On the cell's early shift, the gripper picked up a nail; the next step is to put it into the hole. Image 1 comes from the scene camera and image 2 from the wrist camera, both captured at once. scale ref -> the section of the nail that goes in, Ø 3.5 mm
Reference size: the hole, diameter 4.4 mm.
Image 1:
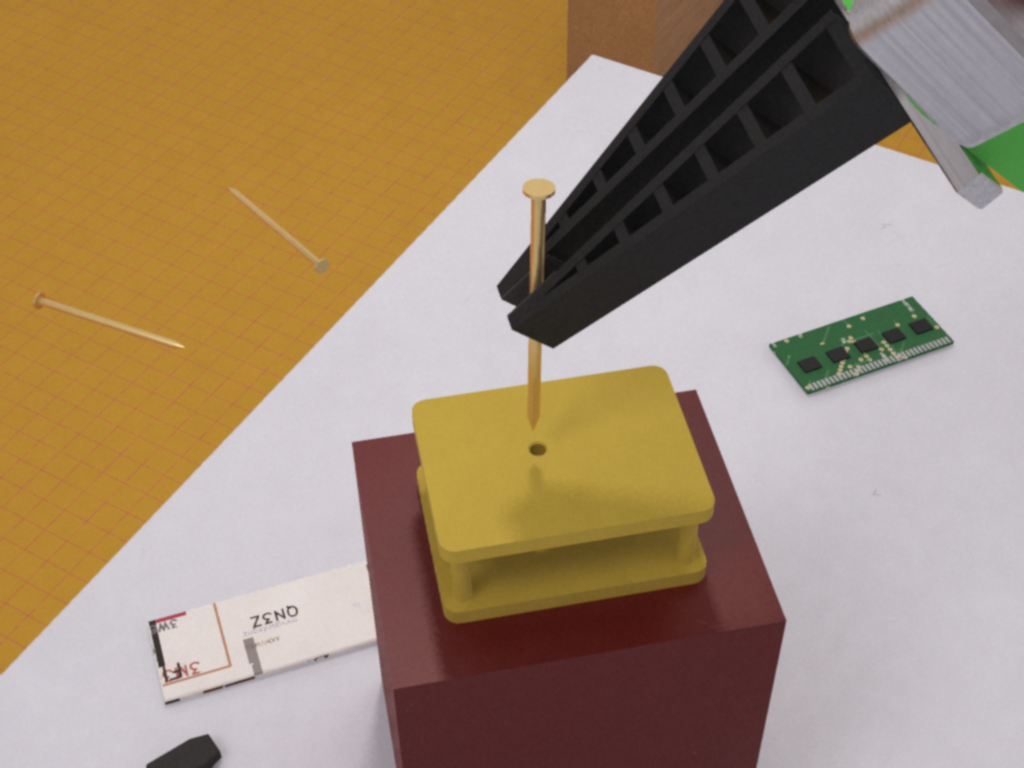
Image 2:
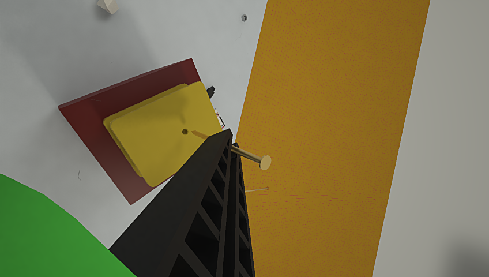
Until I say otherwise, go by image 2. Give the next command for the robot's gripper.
Swing the nail's back end 5° up in the image, pivoting on its tip. Move the nail 0.15 cm down in the image and 0.07 cm toward the camera. Then slide it straight in.
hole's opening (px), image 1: [537, 448]
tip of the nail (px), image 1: [533, 429]
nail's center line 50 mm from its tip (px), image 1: [536, 277]
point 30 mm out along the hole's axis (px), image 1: [538, 370]
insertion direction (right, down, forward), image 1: [0.01, 0.70, 0.71]
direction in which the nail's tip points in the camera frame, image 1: [-0.01, 0.76, 0.64]
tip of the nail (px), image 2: [191, 131]
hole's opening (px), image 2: [185, 131]
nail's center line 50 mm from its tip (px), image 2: [233, 148]
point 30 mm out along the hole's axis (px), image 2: [205, 136]
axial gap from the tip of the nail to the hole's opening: 0.86 cm
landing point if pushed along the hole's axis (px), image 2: [186, 130]
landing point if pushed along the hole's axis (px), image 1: [533, 451]
